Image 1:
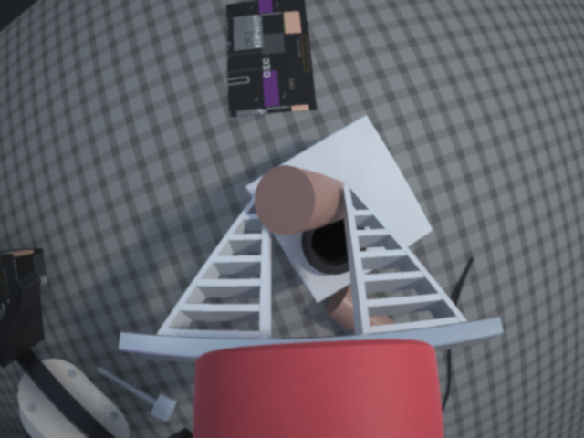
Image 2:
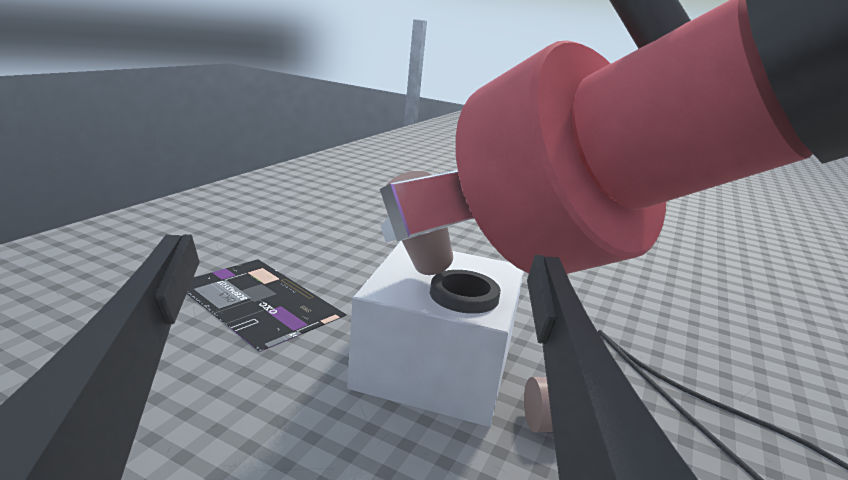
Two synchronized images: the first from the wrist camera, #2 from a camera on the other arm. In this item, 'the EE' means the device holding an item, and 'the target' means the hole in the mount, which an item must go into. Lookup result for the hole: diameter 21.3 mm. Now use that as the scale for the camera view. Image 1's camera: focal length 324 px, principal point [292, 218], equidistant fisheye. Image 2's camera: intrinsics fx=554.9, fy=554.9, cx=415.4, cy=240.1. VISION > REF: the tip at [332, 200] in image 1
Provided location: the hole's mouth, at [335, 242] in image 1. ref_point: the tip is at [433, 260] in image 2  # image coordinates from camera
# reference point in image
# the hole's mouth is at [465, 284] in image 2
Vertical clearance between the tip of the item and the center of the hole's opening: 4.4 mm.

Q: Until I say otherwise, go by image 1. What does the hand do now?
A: Tilt the item's rear end 28.5° right, pivoting on its tip. Shift the item 0.0018 m right and 0.0186 m down in the image. Then guide it straight in.
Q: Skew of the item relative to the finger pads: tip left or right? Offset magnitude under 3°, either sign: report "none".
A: Right
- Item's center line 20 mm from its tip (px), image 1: [312, 200]
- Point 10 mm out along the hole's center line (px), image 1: [337, 245]
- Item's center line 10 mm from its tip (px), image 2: [428, 244]
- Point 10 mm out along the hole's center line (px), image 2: [469, 263]
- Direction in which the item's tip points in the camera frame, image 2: [0.26, 0.71, 0.66]
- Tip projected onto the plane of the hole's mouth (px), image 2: [432, 269]
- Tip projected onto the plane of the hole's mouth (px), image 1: [331, 200]
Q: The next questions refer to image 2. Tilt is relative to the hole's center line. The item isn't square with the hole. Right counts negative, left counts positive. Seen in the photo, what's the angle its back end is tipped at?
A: 17.6°
